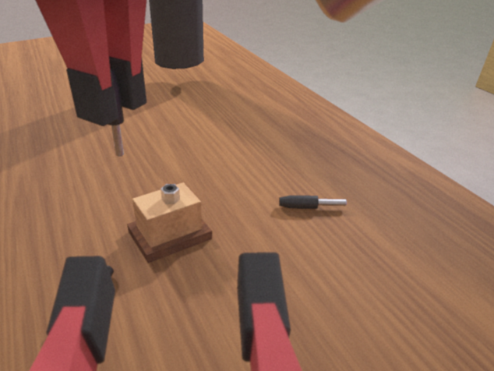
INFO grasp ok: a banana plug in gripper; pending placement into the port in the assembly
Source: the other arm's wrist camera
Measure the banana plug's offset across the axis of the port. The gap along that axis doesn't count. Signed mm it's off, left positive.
23 mm
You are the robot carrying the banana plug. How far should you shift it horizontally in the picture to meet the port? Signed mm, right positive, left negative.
+23 mm
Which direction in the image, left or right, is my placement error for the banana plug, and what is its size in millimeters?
Left, 23 mm
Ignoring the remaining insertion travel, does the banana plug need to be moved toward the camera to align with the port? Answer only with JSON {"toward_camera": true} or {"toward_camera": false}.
{"toward_camera": false}
